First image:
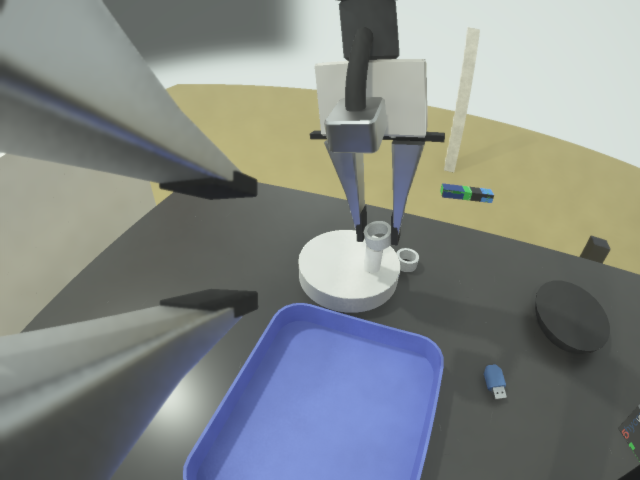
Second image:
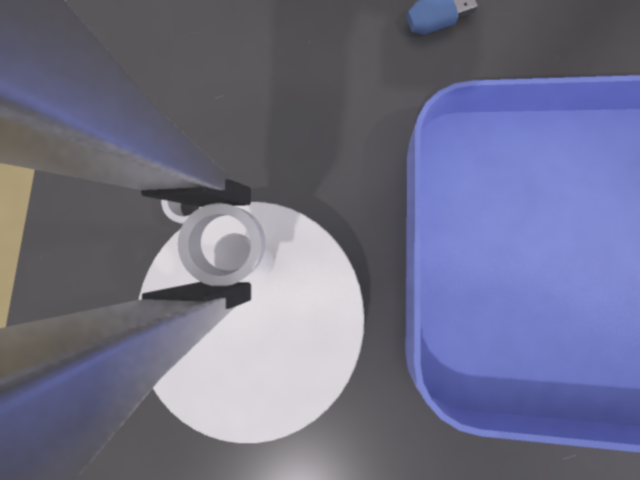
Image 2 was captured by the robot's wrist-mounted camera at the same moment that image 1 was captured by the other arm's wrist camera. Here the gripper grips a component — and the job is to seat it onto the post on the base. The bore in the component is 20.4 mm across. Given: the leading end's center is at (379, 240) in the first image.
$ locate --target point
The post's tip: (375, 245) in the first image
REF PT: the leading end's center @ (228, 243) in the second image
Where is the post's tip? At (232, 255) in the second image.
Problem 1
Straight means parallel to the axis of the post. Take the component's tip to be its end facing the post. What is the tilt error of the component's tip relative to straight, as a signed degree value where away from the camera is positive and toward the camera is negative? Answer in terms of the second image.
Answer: +13°
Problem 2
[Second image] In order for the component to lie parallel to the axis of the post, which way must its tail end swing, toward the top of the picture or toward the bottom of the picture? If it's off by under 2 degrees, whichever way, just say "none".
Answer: up
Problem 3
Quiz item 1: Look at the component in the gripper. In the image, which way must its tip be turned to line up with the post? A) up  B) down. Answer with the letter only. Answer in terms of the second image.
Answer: B
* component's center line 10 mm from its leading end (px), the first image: (378, 233)
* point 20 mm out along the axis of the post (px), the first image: (377, 229)
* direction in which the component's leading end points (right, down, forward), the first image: [0.22, 0.70, 0.68]
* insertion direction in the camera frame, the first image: [-0.02, 0.78, 0.62]
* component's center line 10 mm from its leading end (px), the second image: (222, 244)
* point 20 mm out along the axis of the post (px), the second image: (210, 248)
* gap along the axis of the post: 8 mm
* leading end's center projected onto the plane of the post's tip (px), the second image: (236, 246)
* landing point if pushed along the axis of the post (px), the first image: (378, 247)
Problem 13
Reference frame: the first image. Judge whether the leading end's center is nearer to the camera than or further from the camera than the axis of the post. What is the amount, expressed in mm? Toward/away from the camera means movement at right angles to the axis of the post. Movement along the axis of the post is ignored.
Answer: nearer, 2 mm
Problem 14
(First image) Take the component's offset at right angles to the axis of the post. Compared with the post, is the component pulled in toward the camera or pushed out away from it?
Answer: Pulled in
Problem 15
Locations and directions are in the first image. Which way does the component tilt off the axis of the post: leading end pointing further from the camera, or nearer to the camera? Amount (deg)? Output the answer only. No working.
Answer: further, 8 degrees
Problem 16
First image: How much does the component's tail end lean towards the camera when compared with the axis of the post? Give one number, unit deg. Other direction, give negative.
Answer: 8
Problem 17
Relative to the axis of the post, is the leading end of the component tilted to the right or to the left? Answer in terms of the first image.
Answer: right
